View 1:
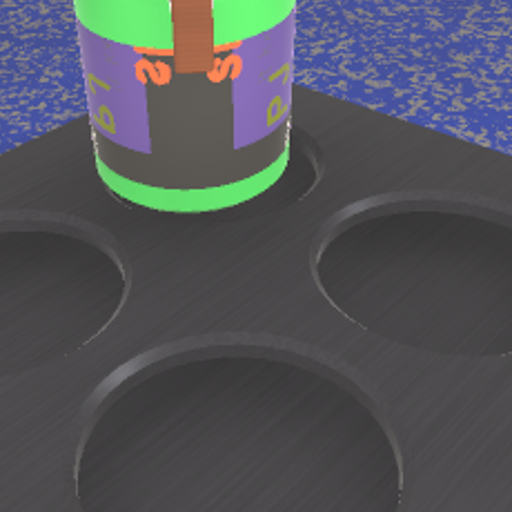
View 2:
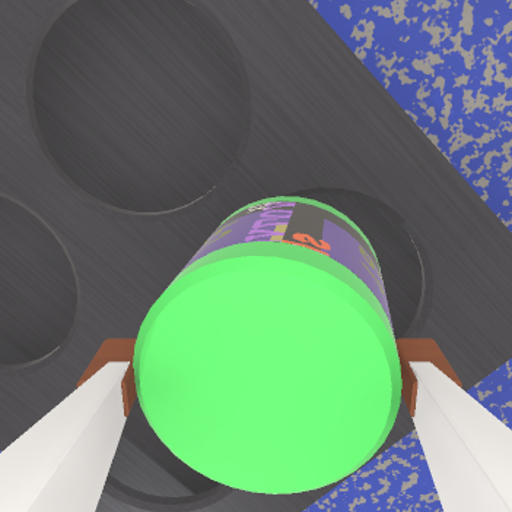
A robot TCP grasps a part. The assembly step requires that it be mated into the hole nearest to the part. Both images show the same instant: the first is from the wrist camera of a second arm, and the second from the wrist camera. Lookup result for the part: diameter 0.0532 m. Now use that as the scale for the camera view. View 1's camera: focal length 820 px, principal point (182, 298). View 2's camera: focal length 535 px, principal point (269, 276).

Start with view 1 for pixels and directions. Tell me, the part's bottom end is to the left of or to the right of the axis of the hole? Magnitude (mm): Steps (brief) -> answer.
Leading end at (192, 159), hole at (211, 160)
Gap along the axis ≈ 6.7 mm
Pushed straight in, it lands at (193, 179)
Its miss has a component of 18.7 px to the left
Scale that way ≈ 3.46 px/mm
Offset = 18.7 / 3.46 = 5.4 mm
=> 5.4 mm left

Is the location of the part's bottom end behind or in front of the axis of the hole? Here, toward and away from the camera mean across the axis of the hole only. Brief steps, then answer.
View 1: leading end at (192, 159), hole at (211, 160)
View 2: leading end at (288, 284), hole at (323, 294)
Let g be the gap along the axis, d the offset away from view 1's camera, and s the offset to the right in view 1
s ≈ -5.4 mm
In view 1 it looks 0.5 mm out along the axis: 0.87 g + 0.49 d + 0.01 s = 0.5
In view 2 it looks -9.8 mm across the axis (right is positive): 0.99 d - 0.15 s = -9.8
Solving: g = 6.7 mm, d = -10.7 mm
=> In front

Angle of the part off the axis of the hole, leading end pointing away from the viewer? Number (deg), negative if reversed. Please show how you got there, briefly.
If it were straight, the part would be seen about 61° from end-on
It's seen about 57° from end-on
Its rear end leans 61 - 57 = 4° toward the viewer, so its leading end points away from the viewer
=> 4
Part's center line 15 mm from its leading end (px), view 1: (190, 111)
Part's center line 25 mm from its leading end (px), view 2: (279, 320)
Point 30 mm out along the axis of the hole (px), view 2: (328, 338)
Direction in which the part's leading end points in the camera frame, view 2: [0.12, -0.34, 0.93]
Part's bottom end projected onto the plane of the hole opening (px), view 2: (289, 277)

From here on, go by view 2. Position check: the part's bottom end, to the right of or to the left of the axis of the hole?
Left

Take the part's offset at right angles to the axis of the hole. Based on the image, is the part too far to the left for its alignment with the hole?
Yes
